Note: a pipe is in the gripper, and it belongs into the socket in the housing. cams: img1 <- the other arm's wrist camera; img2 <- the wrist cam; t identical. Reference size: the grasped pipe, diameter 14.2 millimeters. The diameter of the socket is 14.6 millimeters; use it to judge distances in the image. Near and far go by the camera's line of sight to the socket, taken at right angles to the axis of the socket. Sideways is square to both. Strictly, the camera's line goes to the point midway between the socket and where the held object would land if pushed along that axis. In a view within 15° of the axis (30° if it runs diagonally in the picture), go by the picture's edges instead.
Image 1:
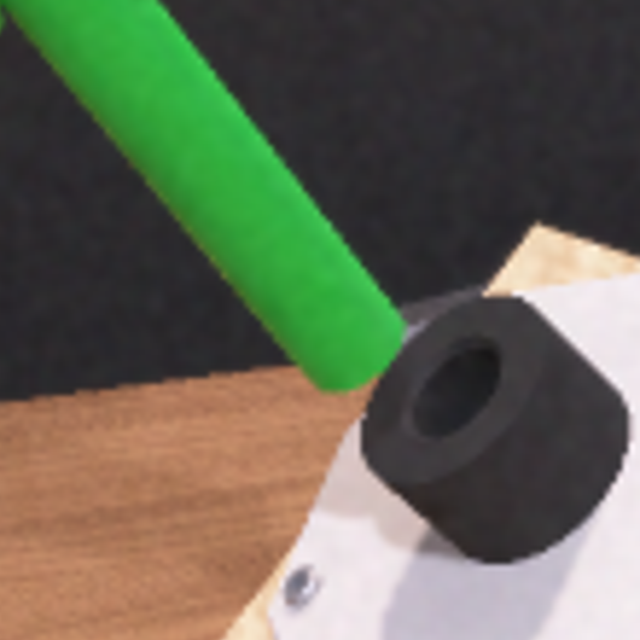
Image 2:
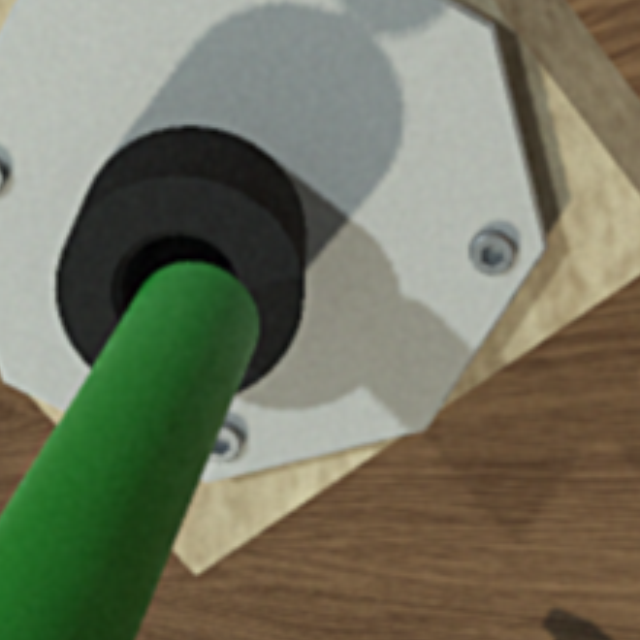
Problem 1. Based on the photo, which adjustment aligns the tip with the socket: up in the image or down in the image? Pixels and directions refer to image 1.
Up
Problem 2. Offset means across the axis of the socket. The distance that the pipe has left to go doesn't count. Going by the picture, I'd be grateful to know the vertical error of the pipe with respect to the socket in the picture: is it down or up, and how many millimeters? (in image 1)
Down, 4.9 mm
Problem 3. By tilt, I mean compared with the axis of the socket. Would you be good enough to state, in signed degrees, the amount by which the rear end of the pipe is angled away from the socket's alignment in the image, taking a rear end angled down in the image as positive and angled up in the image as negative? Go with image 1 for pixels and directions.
-7°
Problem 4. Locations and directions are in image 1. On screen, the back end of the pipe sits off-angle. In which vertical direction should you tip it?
Down
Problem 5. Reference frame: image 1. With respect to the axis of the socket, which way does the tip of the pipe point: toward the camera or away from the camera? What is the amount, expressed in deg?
Away, 4°
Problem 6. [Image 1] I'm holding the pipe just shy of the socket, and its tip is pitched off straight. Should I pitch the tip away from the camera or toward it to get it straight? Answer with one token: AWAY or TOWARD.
TOWARD
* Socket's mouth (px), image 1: (451, 388)
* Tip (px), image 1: (356, 350)
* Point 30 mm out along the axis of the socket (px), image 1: (307, 252)
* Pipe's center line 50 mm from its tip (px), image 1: (139, 77)
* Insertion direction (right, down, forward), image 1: [0.62, 0.57, 0.53]
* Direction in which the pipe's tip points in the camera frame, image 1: [0.51, 0.63, 0.59]
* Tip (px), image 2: (196, 321)
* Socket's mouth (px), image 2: (179, 293)
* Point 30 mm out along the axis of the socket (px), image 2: (152, 416)
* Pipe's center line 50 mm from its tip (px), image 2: (57, 593)
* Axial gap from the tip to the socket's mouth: 16.1 mm
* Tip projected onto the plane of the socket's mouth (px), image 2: (207, 263)
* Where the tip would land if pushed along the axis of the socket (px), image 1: (432, 421)
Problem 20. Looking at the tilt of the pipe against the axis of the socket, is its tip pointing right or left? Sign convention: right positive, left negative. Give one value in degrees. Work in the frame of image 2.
+8
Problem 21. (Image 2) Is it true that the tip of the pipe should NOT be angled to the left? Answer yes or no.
no
